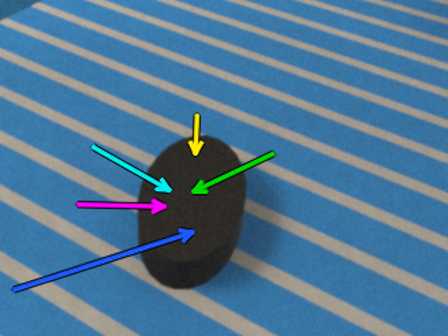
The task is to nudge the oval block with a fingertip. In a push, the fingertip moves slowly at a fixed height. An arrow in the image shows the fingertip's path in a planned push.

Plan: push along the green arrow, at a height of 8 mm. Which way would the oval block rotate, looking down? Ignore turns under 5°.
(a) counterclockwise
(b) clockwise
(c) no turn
a
